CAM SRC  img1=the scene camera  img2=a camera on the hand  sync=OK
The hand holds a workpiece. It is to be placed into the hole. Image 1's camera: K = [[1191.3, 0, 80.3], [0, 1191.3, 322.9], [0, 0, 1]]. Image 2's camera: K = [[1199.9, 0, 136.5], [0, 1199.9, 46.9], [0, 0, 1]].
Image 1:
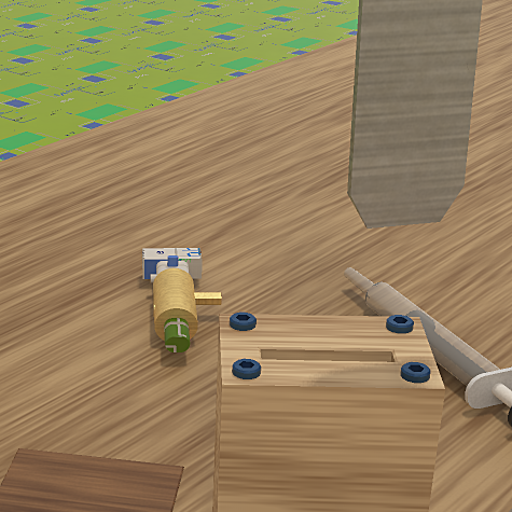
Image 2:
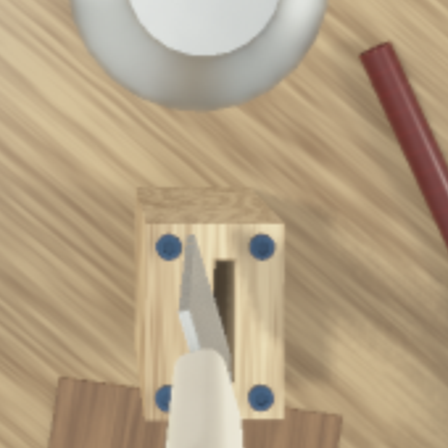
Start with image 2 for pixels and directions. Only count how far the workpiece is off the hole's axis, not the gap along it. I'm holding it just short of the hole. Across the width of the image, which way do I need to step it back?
To the right.

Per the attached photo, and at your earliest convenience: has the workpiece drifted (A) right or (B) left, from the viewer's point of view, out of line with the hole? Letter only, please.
B

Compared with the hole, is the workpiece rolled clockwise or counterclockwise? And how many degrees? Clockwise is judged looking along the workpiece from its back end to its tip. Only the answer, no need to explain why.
17° counterclockwise

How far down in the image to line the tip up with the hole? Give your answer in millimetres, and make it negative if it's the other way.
15.2

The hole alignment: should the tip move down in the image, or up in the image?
down
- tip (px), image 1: (403, 224)
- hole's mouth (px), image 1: (327, 354)
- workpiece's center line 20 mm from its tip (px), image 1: (410, 135)
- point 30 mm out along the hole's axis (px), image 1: (337, 233)
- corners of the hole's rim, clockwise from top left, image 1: (260, 347), (392, 349), (395, 361), (261, 358)
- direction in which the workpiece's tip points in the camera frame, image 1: [0.02, 0.93, 0.38]
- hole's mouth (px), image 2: (224, 321)
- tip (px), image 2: (208, 286)
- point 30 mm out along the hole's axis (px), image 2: (240, 356)
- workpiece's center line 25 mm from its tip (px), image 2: (208, 316)
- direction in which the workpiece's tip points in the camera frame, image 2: [0.06, -0.04, 1.00]
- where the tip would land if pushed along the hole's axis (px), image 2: (196, 259)
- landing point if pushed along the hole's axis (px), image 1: (390, 340)

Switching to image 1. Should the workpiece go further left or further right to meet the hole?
left

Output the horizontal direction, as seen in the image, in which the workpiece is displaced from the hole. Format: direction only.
right
